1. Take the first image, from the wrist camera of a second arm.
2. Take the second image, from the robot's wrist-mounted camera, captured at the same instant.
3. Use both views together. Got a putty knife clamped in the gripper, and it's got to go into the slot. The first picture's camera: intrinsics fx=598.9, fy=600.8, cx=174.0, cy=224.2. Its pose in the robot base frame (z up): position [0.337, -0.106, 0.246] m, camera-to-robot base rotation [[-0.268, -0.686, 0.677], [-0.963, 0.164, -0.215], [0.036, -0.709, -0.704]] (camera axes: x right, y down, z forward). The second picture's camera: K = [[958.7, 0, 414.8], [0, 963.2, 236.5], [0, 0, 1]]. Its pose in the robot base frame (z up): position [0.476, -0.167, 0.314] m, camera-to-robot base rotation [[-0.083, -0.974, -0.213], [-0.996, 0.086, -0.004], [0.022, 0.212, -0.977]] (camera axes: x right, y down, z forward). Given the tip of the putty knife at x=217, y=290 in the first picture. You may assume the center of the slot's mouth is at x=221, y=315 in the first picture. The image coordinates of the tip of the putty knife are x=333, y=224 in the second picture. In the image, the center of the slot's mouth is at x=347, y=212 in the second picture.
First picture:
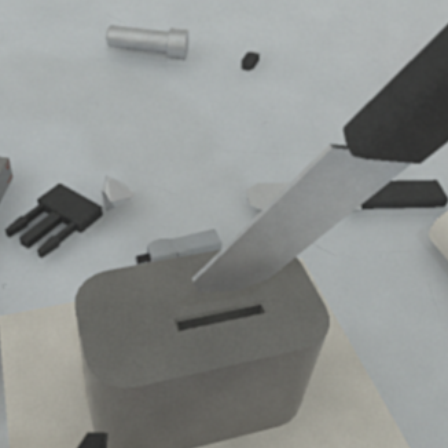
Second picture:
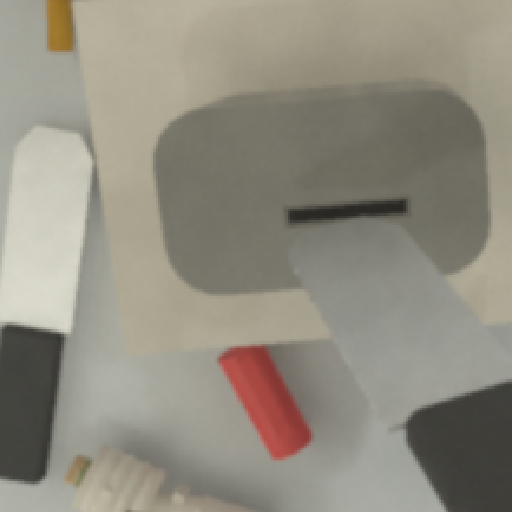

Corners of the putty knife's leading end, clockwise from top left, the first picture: x=197, y=290, x=237, y=288, x=237, y=290, x=197, y=292

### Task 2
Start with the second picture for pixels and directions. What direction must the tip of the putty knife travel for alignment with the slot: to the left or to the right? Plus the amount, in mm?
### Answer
2.4 mm right

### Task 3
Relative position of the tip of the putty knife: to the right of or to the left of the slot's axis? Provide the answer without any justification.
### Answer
Left

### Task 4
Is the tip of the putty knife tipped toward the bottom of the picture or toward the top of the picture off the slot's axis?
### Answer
Up

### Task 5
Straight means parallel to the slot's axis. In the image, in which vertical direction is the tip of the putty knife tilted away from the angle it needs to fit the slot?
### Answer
Up

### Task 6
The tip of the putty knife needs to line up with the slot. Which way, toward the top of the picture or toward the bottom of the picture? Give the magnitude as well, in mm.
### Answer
0.3 mm up
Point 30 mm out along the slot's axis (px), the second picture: x=340, y=240
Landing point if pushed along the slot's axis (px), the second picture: x=336, y=213
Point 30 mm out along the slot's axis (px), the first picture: x=232, y=247

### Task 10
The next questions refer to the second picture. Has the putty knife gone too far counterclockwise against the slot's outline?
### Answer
Yes

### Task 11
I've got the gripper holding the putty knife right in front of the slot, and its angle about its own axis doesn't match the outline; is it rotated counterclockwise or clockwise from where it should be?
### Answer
It's rotated 2° counterclockwise from where it should be.
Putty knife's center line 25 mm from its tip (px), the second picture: x=372, y=280
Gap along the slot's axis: 12.6 mm
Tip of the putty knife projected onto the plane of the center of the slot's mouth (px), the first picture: x=214, y=317

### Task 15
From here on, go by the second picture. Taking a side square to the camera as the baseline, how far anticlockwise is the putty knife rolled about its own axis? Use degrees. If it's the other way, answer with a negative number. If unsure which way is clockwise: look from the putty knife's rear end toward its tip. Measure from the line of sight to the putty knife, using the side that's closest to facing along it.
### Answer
-25

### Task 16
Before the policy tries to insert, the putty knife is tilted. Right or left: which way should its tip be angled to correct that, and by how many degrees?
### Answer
Right, 20 degrees

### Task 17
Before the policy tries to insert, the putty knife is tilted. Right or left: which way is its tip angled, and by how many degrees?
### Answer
Left, 20 degrees
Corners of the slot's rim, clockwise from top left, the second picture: x=286, y=210, x=406, y=199, x=407, y=214, x=288, y=224

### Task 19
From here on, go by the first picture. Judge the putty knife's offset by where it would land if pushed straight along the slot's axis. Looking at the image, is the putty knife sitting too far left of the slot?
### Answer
Yes

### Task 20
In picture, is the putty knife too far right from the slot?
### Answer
No
